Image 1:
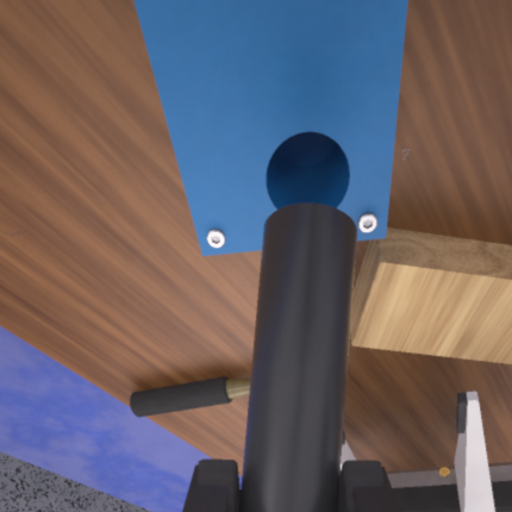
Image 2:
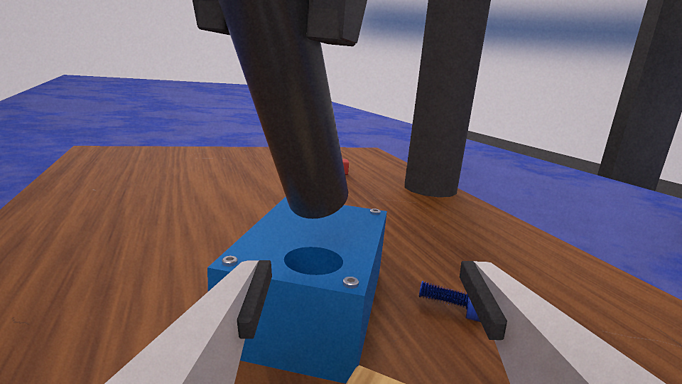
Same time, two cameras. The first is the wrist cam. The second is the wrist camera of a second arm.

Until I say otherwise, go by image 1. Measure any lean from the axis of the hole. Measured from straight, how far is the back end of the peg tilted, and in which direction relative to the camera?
29.1°, away from the camera
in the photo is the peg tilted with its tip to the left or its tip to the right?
right
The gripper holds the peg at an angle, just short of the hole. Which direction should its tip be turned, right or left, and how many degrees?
Left, 6.9 degrees
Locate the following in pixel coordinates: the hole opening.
x=307, y=180
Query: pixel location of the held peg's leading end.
x=310, y=233
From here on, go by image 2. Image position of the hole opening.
x=313, y=259
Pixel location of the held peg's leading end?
x=318, y=195
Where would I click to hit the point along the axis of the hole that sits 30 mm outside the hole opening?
x=319, y=181
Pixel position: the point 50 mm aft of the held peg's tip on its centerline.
x=282, y=62
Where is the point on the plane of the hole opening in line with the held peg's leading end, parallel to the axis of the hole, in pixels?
x=313, y=260
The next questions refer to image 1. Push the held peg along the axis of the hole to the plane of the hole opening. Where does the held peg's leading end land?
x=307, y=180
